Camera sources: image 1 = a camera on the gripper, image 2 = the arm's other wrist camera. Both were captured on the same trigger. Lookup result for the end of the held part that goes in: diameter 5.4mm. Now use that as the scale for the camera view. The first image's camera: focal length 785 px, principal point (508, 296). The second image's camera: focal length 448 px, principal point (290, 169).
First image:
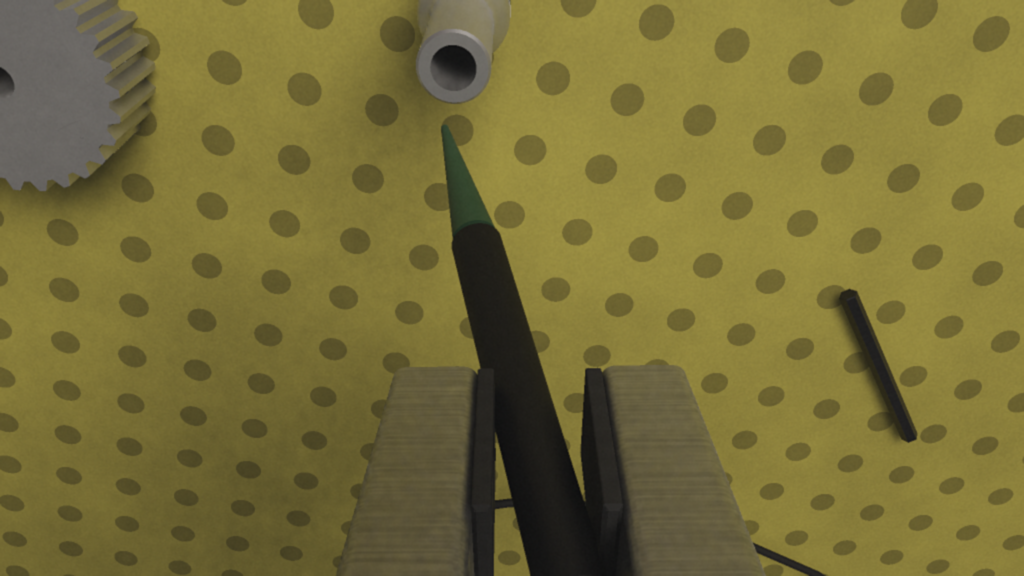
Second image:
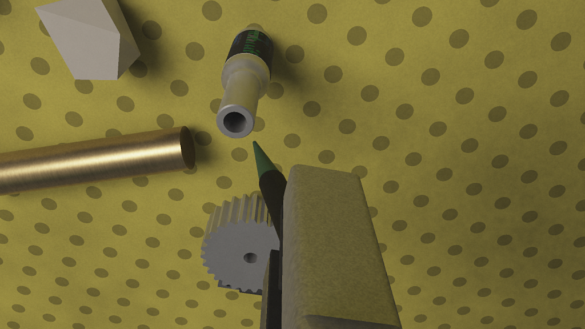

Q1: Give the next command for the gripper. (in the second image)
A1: Swing the held part's rear end 11.2° to the left and 12.2° away from the viewer, pivoting on its tip. Shift the held part 6.3 mm to the left and 1.0 mm toward the viewer. Then guide it straight in.

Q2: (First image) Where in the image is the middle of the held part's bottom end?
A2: (444, 127)

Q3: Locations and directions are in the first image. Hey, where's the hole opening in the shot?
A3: (453, 68)

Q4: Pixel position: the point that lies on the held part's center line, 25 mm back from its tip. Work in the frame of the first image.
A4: (476, 241)

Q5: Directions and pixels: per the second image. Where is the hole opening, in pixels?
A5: (235, 122)

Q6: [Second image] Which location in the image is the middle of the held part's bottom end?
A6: (254, 142)

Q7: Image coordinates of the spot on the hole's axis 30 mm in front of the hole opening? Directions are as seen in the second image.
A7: (219, 184)

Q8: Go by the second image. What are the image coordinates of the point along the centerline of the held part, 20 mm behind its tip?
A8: (267, 172)

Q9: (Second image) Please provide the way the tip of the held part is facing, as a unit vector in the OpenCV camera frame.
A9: [-0.23, -0.40, 0.89]

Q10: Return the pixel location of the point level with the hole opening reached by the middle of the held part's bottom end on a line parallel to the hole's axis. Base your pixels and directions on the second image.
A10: (256, 130)

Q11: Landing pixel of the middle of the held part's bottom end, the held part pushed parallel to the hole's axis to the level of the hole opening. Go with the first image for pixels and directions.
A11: (447, 110)
